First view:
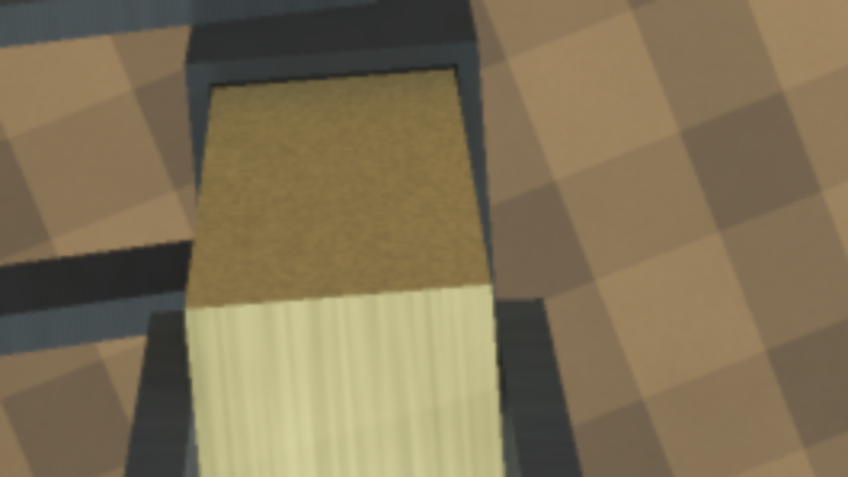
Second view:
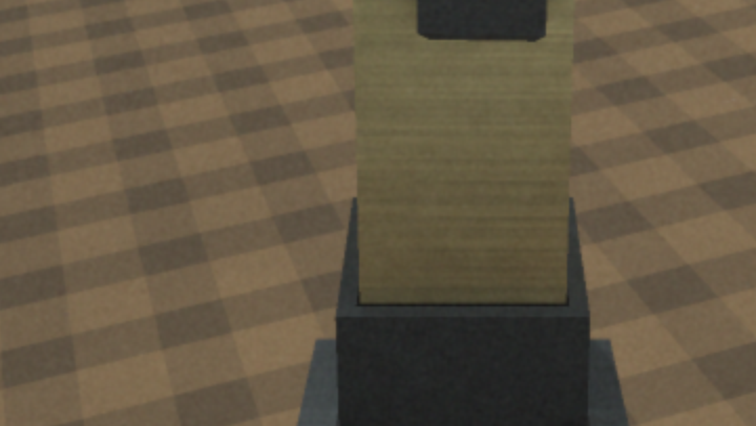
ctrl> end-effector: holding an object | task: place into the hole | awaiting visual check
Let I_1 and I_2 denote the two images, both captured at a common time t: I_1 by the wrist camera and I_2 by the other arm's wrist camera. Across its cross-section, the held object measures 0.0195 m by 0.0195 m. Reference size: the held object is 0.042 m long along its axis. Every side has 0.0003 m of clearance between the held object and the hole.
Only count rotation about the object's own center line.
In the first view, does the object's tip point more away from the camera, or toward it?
Away
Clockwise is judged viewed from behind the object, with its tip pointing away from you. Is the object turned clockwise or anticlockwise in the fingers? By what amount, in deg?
3 deg anticlockwise
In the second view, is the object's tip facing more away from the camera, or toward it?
Away
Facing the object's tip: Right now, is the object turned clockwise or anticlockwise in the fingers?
Clockwise
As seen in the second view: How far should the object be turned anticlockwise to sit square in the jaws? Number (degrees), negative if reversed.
-3
